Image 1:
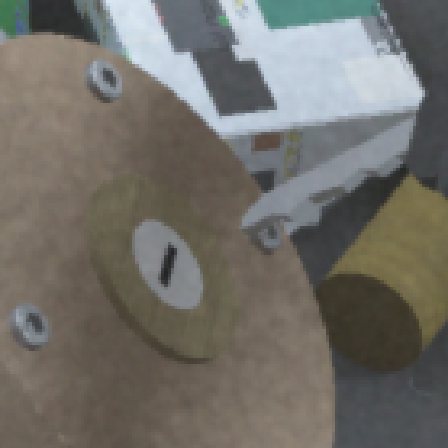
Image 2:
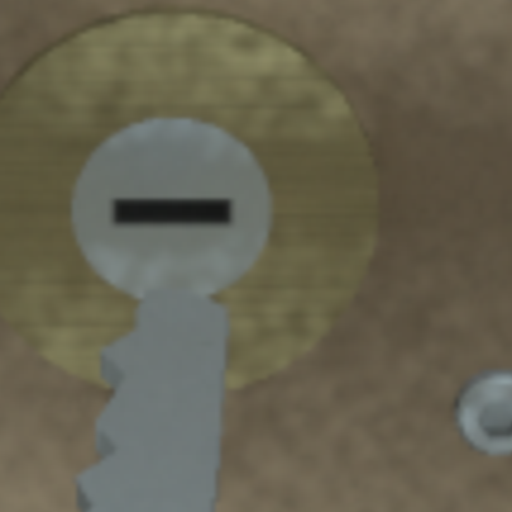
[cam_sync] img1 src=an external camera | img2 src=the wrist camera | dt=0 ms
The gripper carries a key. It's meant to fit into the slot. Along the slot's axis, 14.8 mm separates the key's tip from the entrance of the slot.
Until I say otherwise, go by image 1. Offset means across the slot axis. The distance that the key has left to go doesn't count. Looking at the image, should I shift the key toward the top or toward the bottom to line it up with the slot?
Shift it toward the top of the image.

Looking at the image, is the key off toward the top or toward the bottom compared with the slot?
It's off toward the bottom of the image.

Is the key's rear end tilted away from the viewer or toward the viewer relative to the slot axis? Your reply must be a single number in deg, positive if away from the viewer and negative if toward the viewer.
-2.6

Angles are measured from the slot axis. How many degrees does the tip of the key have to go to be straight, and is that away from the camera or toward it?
2.6°, toward the camera

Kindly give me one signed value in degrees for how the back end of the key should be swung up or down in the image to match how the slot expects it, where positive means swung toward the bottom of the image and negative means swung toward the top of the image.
-3.6°

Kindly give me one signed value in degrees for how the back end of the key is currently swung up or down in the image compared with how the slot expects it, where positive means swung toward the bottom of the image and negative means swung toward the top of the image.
+3.6°

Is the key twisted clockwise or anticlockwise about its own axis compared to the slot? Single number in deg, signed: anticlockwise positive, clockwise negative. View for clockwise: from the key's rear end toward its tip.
1.6

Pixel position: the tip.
(245, 226)

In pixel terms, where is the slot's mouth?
(167, 265)

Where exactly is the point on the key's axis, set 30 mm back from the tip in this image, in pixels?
(404, 145)

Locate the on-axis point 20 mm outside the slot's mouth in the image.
(268, 203)

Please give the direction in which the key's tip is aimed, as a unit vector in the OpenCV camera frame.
[-0.74, 0.39, 0.54]

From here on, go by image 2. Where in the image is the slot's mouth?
(171, 211)

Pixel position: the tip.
(166, 301)

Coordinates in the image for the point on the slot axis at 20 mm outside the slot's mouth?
(176, 317)

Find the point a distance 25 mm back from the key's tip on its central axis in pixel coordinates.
(142, 481)

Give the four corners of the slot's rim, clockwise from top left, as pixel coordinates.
(111, 198), (231, 198), (231, 224), (111, 224)

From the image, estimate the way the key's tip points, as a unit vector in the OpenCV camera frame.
[0.11, -0.37, 0.92]

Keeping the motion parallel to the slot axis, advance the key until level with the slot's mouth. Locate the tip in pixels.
(163, 224)

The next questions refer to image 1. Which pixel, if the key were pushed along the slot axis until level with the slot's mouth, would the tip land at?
(171, 271)

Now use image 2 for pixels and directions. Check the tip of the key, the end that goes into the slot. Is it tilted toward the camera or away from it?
Toward the camera

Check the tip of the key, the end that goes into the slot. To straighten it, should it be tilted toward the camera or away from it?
Away from it

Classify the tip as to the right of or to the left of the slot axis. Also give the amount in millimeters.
left, 0.6 mm

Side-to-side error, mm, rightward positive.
-0.6 mm
